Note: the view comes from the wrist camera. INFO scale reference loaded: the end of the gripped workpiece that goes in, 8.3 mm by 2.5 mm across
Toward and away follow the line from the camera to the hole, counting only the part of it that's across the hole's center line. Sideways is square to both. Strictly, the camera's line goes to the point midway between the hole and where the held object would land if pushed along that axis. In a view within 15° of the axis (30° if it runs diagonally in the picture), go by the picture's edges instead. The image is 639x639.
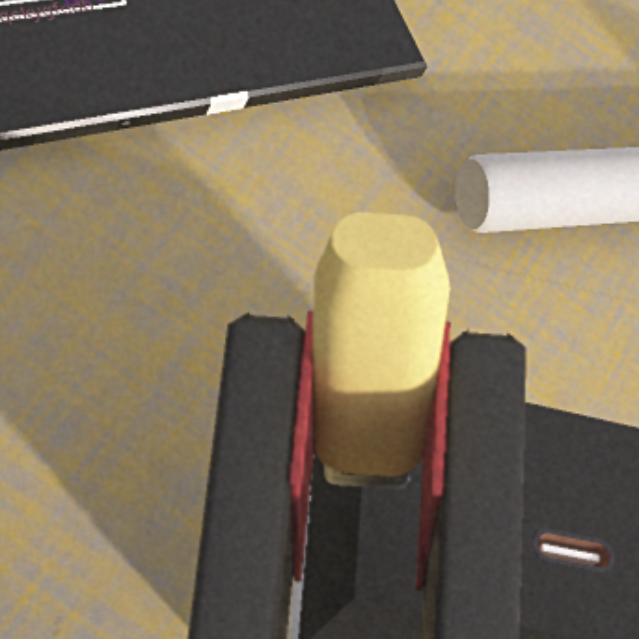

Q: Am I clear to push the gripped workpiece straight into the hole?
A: No. Swing the gripped workpiece's rear end 13.2 degrees down in the image and 12.5 degrees away from the camera, pivoting on its tip. Shift the gripped workpiece 19.5 mm down in the image and 17.8 mm away from the camera. Then slide it straight in.
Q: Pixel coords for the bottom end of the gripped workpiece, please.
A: (366, 476)
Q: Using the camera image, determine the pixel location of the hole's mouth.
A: (574, 550)
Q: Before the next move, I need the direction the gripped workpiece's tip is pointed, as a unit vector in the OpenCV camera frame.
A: [-0.07, 0.45, 0.89]
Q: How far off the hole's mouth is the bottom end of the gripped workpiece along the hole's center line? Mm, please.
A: 8.1 mm
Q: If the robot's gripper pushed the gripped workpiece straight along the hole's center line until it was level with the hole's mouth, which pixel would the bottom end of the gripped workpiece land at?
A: (339, 505)
